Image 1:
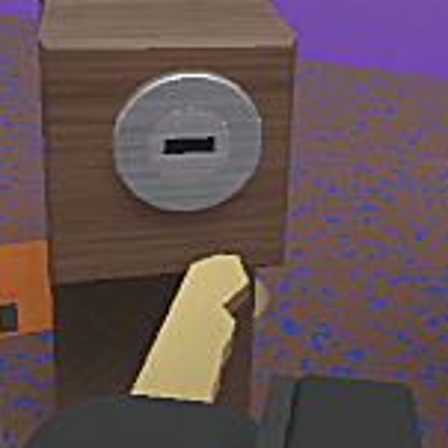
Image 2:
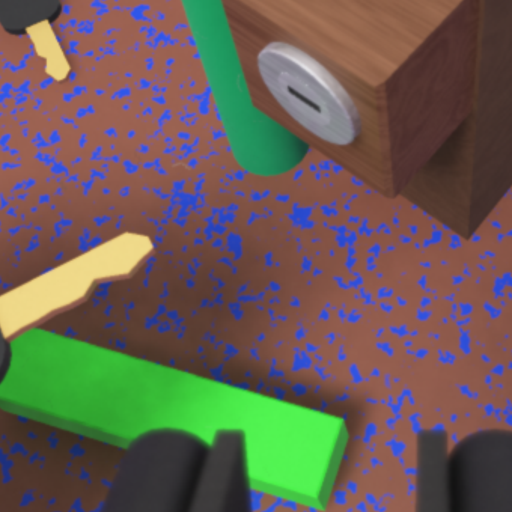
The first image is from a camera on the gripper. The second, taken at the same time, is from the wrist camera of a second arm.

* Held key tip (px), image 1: (228, 262)
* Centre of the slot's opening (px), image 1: (189, 145)
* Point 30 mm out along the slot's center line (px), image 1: (215, 231)
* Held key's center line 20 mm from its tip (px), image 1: (191, 360)
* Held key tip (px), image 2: (151, 244)
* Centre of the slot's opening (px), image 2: (304, 99)
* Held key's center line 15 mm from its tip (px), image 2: (72, 285)
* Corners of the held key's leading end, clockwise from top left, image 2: (147, 236), (150, 242), (155, 252), (153, 247)
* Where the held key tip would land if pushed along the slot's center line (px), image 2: (303, 94)
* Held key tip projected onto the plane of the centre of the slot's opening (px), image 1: (190, 135)
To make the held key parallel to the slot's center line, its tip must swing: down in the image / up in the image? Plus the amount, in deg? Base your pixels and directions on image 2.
18.5° up
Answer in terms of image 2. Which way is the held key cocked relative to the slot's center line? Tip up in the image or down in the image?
Down
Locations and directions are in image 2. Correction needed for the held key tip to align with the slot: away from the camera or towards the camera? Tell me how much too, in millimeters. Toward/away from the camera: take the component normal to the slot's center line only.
1.6 mm away
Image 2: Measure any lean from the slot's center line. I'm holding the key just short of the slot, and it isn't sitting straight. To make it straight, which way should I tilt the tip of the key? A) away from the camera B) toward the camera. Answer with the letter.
A
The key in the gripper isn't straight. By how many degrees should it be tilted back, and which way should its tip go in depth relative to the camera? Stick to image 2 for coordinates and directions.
8.8°, tip away from the camera
